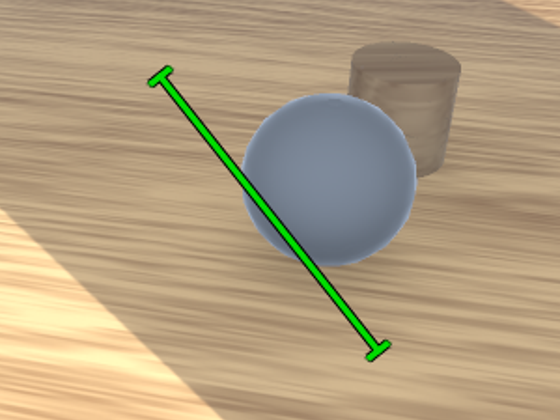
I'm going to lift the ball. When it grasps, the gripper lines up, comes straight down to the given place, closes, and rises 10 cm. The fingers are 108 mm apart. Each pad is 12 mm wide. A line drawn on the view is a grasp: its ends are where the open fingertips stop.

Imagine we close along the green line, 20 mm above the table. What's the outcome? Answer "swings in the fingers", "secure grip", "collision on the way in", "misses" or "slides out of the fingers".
slides out of the fingers
